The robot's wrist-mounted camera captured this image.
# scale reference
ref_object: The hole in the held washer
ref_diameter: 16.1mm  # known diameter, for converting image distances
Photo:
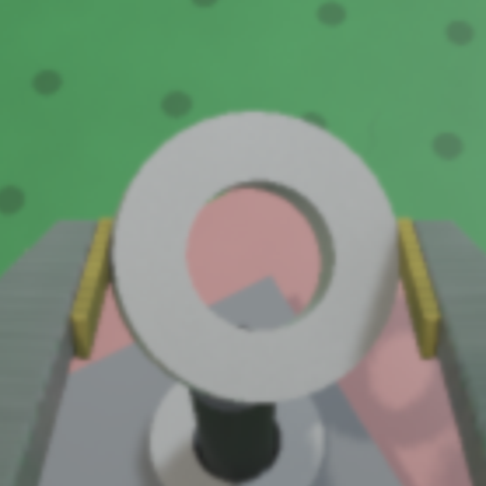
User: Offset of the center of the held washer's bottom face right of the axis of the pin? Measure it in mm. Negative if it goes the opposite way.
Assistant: 2.9

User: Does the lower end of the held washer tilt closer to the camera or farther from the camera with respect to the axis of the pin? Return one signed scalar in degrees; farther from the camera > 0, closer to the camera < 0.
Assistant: 17

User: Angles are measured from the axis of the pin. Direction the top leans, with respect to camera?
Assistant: Toward the camera.

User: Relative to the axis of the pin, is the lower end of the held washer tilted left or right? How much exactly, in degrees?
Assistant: Left, 13 degrees

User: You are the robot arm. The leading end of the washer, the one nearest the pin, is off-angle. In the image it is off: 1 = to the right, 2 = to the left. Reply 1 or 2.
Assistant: 2

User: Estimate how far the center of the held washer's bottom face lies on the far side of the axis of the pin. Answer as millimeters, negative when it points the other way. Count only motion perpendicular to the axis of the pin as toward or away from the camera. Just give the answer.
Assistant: -1.6
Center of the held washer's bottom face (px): (249, 261)
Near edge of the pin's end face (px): (233, 410)
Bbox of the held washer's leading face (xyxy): [107, 123, 382, 401]
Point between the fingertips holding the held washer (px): (255, 238)
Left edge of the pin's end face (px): (184, 369)
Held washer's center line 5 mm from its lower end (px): (260, 255)
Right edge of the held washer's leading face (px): (382, 255)
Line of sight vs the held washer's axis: 15 degrees
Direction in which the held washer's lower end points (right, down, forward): [-0.24, 0.37, 0.90]
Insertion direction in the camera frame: [0.00, 0.61, 0.79]
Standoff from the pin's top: 44.5 mm
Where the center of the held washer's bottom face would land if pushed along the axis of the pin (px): (252, 376)
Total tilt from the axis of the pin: 21 degrees
